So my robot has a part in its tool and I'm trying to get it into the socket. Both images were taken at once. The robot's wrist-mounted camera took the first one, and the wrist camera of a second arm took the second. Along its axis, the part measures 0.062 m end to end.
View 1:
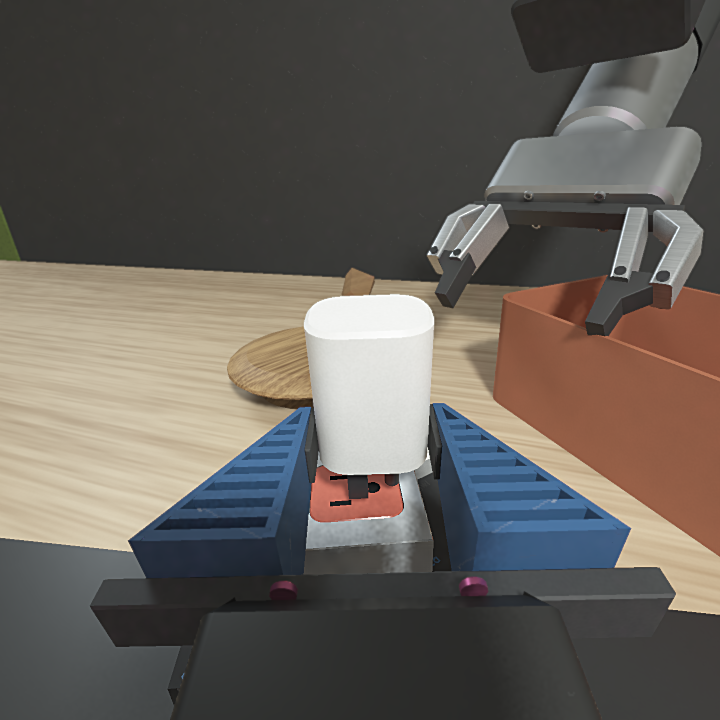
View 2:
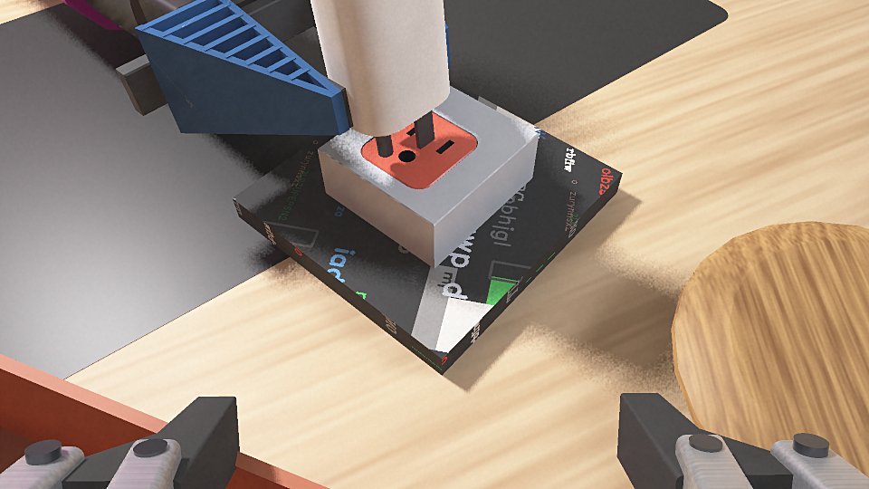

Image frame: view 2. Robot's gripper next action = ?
Tilt the part's rear end 4 deg right and 4 deg to the near side, pivoting on its tip. Twist it 4 deg counterclockwise, as seen from its rear end. Move the part 6.1 mm right and 3.0 mm to the far side. Then push it straight in.
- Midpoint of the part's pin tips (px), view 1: (374, 482)
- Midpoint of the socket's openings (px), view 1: (355, 488)
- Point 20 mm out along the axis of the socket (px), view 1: (352, 440)
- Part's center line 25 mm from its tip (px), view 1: (372, 423)
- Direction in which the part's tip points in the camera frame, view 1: [0.04, 0.86, 0.51]
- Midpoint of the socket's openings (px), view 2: (419, 146)
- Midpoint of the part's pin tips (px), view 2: (400, 144)
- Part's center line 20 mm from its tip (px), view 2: (391, 89)
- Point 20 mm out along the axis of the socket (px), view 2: (417, 96)
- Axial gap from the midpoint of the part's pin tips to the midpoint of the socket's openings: 4.1 mm
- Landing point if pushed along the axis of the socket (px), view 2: (400, 153)
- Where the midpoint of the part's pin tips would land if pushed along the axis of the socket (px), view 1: (374, 491)
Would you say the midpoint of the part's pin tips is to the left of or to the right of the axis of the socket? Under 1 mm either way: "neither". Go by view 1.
Right
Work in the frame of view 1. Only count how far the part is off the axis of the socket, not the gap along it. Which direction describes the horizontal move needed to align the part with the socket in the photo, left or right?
Left
